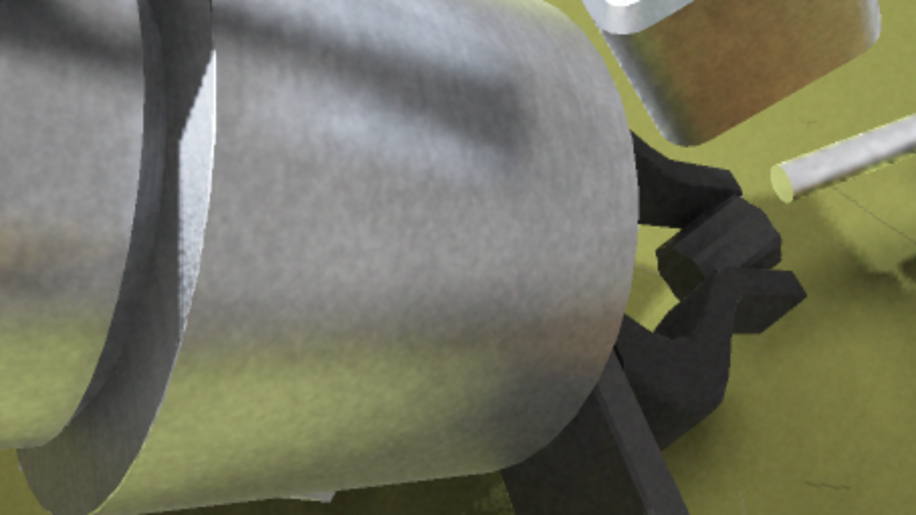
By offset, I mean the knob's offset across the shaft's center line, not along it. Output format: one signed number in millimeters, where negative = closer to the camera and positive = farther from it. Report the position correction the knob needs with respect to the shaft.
3
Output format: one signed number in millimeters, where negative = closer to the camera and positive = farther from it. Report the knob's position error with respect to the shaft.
-3
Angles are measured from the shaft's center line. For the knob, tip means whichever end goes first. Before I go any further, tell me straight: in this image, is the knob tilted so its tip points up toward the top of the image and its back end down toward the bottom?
Yes
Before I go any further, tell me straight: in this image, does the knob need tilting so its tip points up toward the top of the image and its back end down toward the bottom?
No
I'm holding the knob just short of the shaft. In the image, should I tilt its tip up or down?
Down
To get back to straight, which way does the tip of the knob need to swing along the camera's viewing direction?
Toward the camera
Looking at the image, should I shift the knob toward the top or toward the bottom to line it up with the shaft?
Shift it toward the top of the image.
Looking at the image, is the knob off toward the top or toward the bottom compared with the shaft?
It's off toward the bottom of the image.
